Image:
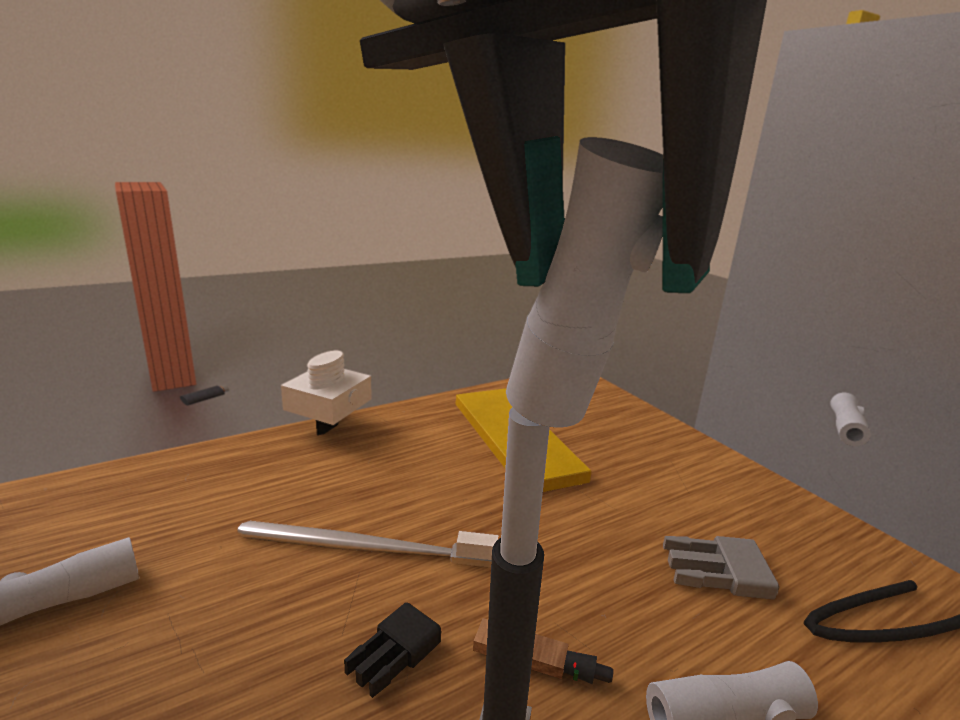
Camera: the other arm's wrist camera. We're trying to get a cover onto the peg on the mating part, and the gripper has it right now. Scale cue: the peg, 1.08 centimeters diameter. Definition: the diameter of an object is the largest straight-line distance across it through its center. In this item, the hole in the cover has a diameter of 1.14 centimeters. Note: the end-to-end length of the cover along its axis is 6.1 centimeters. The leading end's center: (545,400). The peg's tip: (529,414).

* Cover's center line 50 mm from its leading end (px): (611,210)
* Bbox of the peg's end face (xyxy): [509, 403, 550, 426]
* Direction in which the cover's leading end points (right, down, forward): [-0.20, 0.80, 0.56]
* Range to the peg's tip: 14.8 cm
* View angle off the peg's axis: 57°
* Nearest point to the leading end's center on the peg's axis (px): (531,394)
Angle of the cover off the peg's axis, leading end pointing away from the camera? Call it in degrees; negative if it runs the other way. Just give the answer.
6
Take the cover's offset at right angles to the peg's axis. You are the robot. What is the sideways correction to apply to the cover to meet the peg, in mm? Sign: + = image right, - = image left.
-3.7 mm
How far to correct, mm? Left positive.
3.7 mm
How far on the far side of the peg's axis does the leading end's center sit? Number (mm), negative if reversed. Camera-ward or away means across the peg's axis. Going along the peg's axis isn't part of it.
-2.1
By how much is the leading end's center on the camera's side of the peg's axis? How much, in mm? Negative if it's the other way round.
2.1
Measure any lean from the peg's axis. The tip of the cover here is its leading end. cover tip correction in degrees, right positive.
11
